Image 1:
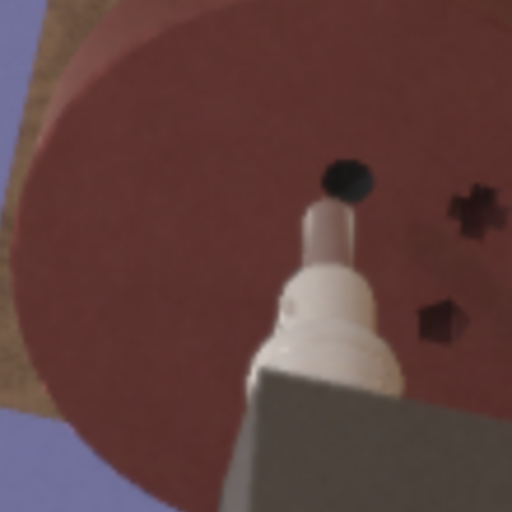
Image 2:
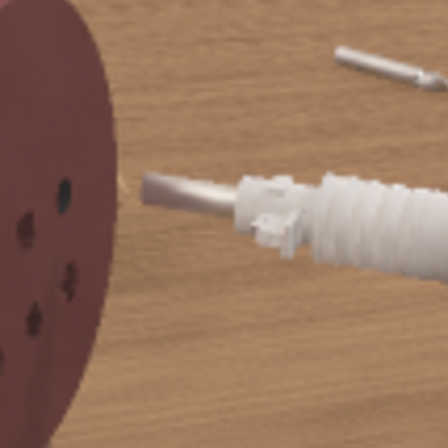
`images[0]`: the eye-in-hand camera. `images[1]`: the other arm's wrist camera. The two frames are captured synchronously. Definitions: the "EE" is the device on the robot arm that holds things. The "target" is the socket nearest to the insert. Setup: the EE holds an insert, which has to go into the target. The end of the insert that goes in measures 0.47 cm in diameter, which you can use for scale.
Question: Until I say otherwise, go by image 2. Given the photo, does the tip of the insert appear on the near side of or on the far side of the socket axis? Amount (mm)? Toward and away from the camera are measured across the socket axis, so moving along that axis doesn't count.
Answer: Far side, 1 mm
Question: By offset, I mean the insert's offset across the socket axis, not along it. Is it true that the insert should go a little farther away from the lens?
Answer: No
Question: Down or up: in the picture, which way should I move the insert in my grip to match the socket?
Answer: down
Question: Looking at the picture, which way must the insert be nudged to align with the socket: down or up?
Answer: Down
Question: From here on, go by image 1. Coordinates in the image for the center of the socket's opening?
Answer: (347, 181)
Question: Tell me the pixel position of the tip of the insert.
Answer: (329, 219)
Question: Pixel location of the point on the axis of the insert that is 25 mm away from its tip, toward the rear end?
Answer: (326, 373)
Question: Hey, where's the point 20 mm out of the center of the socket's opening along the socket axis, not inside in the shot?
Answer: (347, 289)
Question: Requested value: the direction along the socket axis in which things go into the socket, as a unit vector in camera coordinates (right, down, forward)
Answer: [0.01, -0.39, 0.92]
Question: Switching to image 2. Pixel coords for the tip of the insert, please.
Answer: (146, 188)
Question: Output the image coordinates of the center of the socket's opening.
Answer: (64, 196)
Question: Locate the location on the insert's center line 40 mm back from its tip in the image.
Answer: (414, 233)
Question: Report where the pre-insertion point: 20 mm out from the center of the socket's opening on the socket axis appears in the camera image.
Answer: (195, 218)
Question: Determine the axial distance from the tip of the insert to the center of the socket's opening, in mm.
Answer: 12 mm
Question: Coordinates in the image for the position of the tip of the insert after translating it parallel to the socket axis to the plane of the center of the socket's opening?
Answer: (68, 176)
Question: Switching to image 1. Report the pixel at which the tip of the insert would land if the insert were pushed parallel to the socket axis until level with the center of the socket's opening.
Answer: (331, 159)
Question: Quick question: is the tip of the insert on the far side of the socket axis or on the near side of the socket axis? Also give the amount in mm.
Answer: Near side, 3 mm
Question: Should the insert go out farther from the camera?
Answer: Yes
